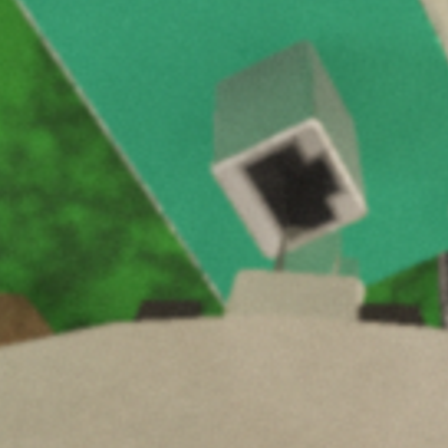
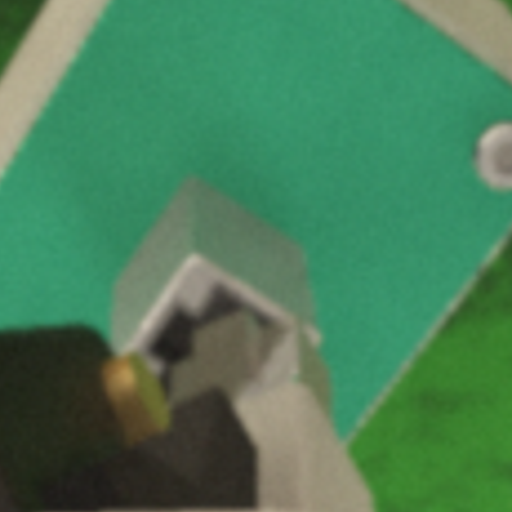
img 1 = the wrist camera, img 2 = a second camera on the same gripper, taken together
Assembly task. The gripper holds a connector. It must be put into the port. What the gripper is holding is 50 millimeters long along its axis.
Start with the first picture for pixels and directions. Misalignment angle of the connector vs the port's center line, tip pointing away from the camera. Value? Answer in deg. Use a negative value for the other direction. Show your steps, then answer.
If it were straight, the connector would be seen about 34° from end-on
It's seen about 27° from end-on
Its tail end leans 34 - 27 = 7° toward the camera, so its tip points away from the camera
Final answer: 7
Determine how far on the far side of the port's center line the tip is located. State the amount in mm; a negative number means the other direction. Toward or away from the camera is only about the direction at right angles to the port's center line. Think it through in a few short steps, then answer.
The first picture: tip at (311, 273), port at (290, 193)
The second picture: tip at (251, 367), port at (213, 361)
Let g be the gap along the axis, d the offset away from the first picture's camera, and s the offset to the right in the first picture
s ≈ 1.8 mm
In the first picture it looks 9.4 mm out along the axis: 0.5 g + 0.87 d - 0.01 s = 9.4
In the second picture it looks 0.7 mm out along the axis: 0.39 g - 0.45 d - 0.8 s = 0.7
Solving: g = 10.8 mm, d = 4.6 mm
Final answer: 4.6
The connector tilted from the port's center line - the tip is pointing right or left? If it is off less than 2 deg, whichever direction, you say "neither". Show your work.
Tip at (311, 273)
10 mm back along its center line: (303, 313)
If it were straight, that would be at (315, 322)
The difference has a component of 11.9 px left
At about 8.95 px/mm, that's 11.9 / 8.95 = 1.3 mm
Its tail end leans asin(1.3 / 10) = 7° that way, so its tip points right
Final answer: right
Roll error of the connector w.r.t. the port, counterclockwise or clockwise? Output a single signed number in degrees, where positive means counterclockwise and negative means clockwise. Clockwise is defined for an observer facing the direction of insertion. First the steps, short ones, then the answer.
Across its tip, its midline runs from (274, 270) to (348, 275)
Matched to the port, that would run from (278, 286) to (345, 259)
So it's rolled about 28° clockwise
Final answer: -28
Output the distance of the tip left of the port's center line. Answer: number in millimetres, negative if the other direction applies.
-1.8
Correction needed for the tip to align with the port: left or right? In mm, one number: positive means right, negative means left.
-1.8
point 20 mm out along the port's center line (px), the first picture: (296, 285)
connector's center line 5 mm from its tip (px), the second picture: (251, 402)
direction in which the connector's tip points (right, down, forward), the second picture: [-0.01, -0.68, 0.73]
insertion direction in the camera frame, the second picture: [-0.05, -0.54, 0.84]
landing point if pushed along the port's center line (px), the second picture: (246, 319)
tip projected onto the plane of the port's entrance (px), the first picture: (307, 224)
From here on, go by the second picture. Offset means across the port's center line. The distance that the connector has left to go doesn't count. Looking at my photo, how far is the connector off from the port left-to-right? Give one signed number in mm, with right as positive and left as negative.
+3.2 mm
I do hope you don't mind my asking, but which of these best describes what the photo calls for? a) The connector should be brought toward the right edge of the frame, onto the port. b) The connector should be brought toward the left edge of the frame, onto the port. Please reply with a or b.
b
